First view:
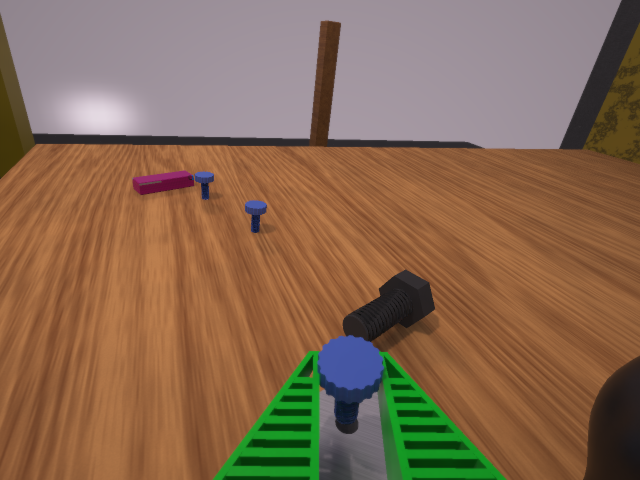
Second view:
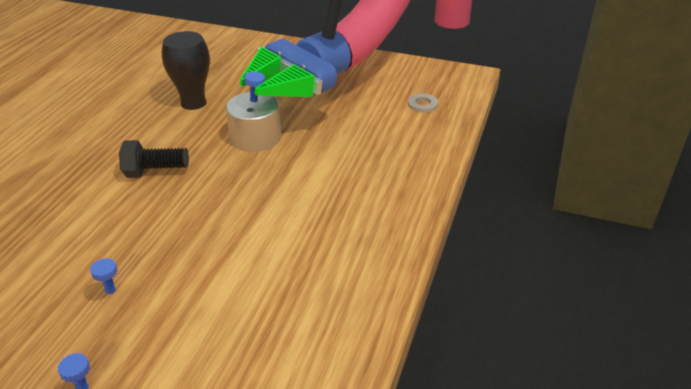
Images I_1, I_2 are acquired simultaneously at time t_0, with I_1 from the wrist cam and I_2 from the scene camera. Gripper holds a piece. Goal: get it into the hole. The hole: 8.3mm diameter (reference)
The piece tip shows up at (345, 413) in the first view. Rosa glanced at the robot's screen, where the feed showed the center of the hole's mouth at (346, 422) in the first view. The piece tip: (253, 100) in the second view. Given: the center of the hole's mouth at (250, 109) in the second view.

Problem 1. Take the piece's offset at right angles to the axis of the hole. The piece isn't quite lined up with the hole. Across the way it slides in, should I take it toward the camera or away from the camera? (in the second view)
toward
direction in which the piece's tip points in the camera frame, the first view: [-0.01, 0.84, 0.54]
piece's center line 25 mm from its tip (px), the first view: (350, 364)
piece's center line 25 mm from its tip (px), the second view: (254, 78)
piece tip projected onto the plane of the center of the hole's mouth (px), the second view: (254, 109)

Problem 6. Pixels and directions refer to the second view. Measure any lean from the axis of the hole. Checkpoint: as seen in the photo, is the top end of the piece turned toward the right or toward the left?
right

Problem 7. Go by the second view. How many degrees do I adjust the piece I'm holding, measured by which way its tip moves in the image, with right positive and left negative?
7.2°
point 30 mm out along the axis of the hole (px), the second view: (247, 83)

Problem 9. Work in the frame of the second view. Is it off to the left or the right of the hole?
right
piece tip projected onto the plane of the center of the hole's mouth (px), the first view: (341, 432)
